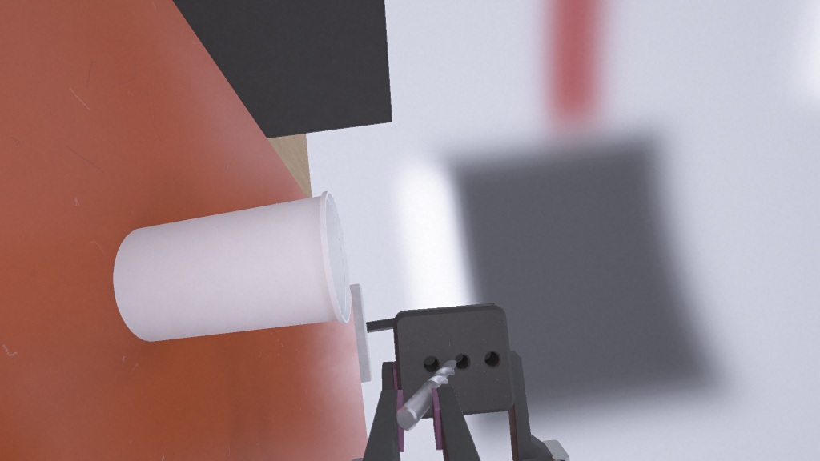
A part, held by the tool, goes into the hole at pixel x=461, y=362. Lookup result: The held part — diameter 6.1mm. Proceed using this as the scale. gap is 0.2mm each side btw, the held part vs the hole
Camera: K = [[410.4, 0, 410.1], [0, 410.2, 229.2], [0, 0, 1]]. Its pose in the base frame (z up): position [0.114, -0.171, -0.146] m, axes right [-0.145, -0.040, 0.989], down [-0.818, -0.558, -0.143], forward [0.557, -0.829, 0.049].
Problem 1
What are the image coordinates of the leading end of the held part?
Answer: (451, 366)

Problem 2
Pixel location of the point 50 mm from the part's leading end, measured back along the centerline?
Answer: (424, 397)

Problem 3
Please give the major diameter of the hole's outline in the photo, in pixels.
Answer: 15 px

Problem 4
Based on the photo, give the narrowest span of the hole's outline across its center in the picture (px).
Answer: 14 px

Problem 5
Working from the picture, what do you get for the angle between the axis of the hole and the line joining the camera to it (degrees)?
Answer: 13 degrees

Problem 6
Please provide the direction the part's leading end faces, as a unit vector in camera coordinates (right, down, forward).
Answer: [0.27, 0.12, 0.96]

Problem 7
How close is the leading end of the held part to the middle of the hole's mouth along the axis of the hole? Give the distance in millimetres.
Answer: Hard to tell from nearly end-on: roughly 0 to 14 mm. A side view would help.

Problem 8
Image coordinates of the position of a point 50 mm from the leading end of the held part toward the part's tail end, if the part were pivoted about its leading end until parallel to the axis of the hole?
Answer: (470, 395)

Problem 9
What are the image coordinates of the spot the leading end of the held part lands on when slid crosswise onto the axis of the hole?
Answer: (462, 362)

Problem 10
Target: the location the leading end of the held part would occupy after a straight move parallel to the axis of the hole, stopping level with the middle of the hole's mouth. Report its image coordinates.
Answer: (451, 365)

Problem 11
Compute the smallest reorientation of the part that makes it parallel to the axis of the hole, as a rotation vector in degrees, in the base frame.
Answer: [15, 7, 1]

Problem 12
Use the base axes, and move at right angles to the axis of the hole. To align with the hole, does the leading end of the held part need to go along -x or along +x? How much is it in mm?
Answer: +x, 0.7 mm

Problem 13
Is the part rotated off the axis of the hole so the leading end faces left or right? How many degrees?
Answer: right, 17 degrees

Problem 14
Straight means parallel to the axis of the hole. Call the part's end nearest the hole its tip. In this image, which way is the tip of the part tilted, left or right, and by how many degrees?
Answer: Right, 17 degrees

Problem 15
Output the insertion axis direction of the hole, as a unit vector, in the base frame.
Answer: [0.44, -0.90, 0.01]

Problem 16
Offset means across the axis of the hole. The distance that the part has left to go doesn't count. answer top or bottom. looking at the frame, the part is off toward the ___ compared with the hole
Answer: bottom

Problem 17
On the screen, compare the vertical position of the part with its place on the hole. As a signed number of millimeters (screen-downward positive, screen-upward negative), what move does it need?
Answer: -1.4 mm

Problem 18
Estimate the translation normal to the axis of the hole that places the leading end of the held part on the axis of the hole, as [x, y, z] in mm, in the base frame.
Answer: [0.7, 0.4, 4.7]

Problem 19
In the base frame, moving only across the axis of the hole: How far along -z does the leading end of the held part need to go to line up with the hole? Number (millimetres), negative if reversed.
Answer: -4.7
